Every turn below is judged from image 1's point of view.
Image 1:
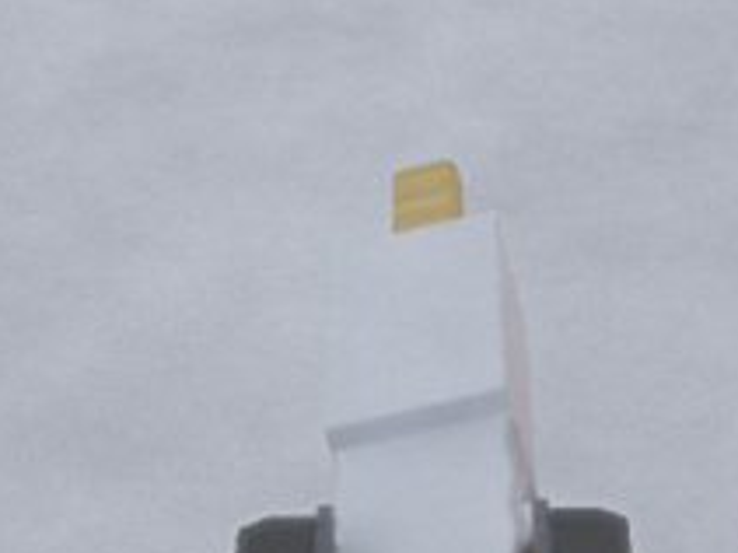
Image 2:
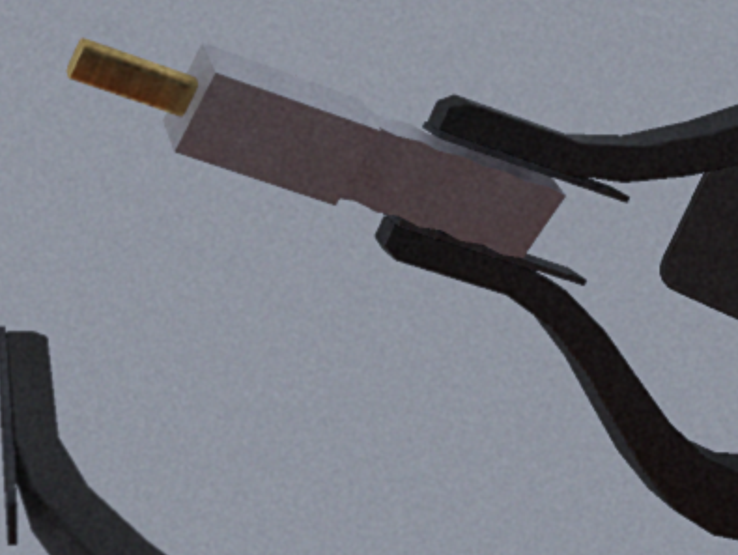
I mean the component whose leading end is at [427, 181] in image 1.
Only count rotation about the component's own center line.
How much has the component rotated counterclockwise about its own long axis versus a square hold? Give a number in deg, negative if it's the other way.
+13
